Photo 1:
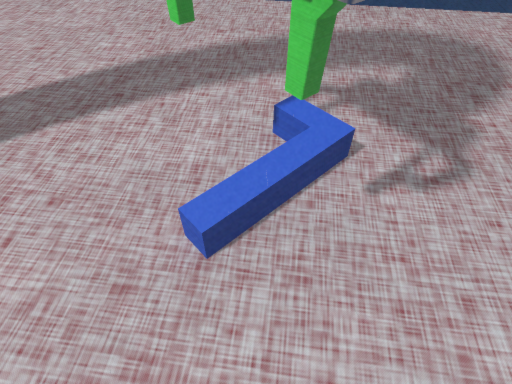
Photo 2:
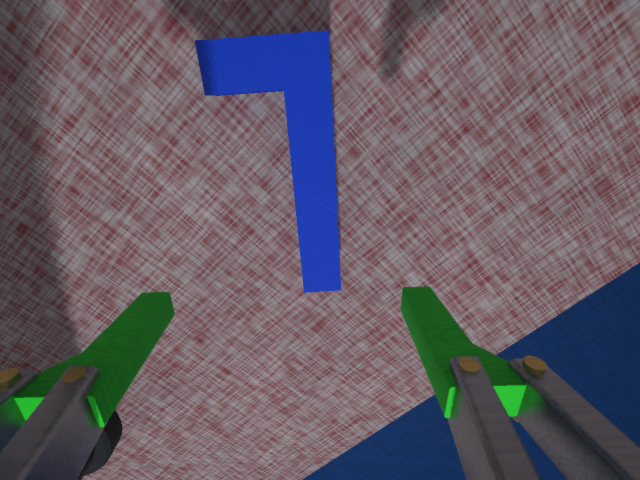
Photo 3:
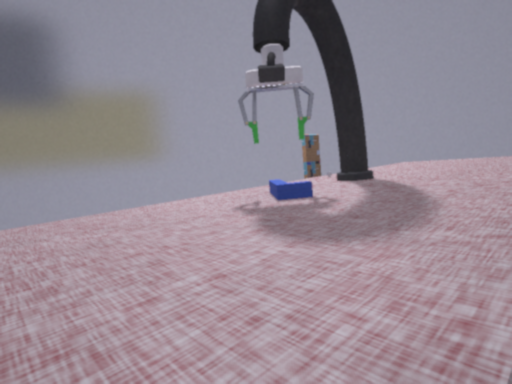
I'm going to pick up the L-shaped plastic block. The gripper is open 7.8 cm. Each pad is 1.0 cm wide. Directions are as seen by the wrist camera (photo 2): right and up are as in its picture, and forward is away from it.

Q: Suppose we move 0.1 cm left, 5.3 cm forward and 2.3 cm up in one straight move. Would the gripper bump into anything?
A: No
